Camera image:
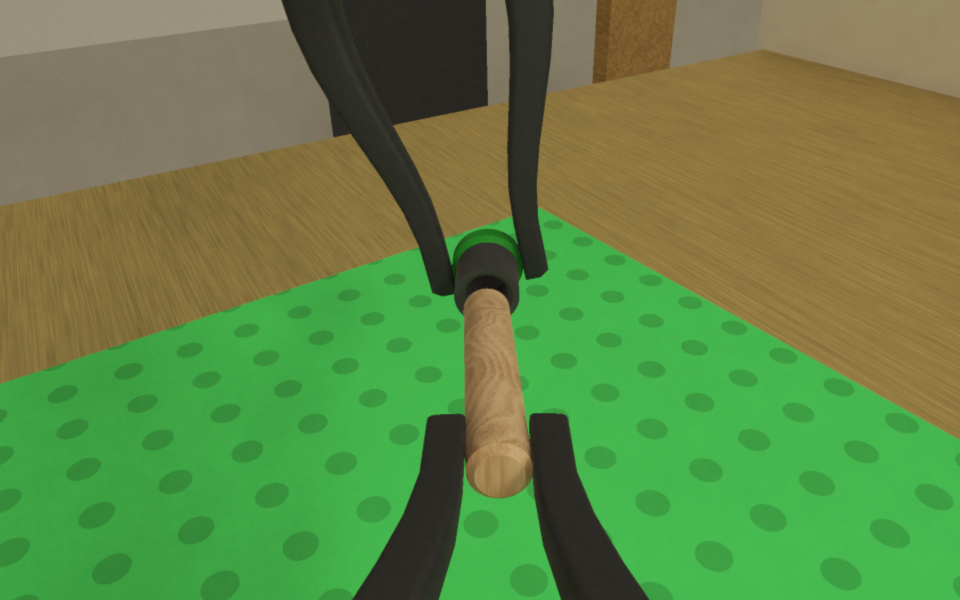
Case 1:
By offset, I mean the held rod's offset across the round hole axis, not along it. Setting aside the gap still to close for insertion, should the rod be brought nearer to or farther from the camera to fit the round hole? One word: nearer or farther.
farther
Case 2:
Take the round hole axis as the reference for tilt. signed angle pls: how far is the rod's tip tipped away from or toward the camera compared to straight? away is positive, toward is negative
+7°
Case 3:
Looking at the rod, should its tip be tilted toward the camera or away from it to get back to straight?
toward
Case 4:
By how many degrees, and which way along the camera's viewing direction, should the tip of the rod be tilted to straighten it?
7° toward the camera
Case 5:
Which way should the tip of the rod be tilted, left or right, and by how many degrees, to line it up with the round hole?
Right, 3 degrees
